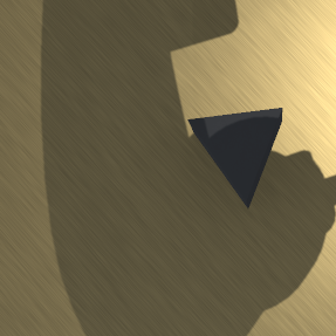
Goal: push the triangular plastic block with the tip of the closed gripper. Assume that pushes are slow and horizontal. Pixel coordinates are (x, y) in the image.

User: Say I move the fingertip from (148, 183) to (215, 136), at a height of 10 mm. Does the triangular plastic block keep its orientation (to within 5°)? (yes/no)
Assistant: no
